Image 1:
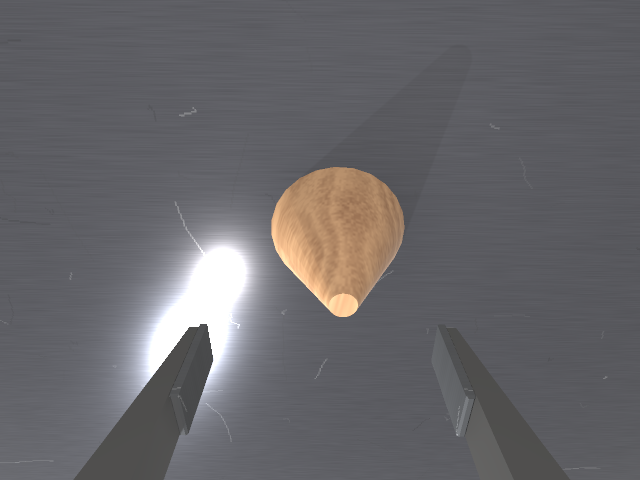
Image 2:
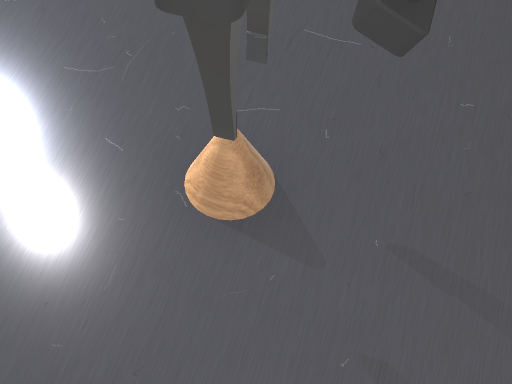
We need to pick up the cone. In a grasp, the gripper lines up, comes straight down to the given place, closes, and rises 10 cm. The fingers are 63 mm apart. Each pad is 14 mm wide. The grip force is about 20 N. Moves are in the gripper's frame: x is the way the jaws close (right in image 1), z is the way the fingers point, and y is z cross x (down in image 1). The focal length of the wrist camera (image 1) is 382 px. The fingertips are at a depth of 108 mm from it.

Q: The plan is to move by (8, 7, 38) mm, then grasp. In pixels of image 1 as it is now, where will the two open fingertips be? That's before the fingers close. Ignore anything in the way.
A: (259, 284) and (426, 285)

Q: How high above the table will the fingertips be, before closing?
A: 46 mm

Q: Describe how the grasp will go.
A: It's held firmly, and lifts cleanly.
